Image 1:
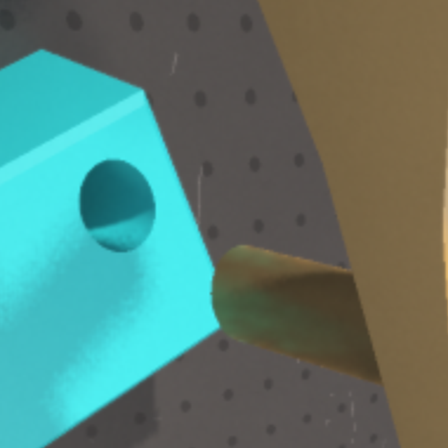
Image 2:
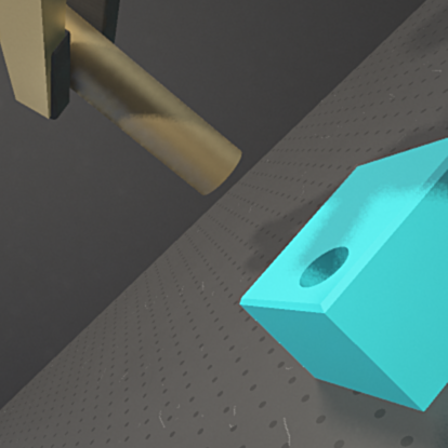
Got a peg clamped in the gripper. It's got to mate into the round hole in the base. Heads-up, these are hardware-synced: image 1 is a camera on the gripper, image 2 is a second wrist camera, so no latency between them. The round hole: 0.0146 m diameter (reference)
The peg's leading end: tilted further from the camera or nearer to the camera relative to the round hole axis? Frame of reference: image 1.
nearer
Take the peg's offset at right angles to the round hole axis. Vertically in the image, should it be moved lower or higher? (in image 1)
Higher
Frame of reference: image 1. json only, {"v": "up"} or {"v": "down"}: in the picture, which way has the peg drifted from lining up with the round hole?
{"v": "down"}
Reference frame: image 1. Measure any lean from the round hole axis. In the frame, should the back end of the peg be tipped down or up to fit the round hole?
down
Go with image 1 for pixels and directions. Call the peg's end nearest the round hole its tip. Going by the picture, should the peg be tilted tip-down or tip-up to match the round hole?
tip-up
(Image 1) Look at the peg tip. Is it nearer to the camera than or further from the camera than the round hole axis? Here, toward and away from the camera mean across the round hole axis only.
further
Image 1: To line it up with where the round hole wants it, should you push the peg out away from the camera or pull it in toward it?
Pull in
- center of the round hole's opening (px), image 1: (118, 207)
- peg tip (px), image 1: (246, 294)
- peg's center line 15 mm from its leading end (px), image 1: (310, 312)
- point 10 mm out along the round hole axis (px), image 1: (150, 223)
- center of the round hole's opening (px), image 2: (323, 267)
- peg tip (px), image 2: (220, 172)
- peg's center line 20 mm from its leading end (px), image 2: (161, 124)
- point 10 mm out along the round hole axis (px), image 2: (296, 240)
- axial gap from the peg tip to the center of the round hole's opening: 35 mm
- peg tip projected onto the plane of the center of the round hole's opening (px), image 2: (314, 266)
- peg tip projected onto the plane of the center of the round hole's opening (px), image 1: (127, 232)
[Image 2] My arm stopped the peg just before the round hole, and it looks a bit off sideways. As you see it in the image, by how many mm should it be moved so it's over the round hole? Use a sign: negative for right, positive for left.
-1 mm
